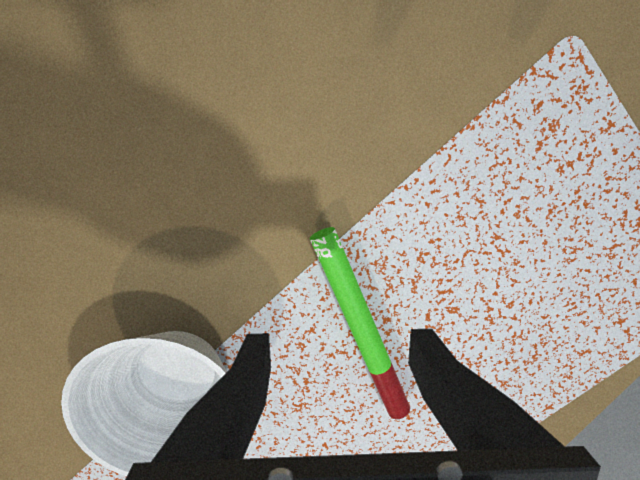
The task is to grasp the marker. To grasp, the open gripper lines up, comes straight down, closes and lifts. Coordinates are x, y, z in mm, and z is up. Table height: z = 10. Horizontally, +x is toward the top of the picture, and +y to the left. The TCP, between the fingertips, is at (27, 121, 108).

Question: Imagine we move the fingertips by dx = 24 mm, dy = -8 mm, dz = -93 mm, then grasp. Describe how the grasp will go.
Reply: A finger catches its edge, and pushes it aside.
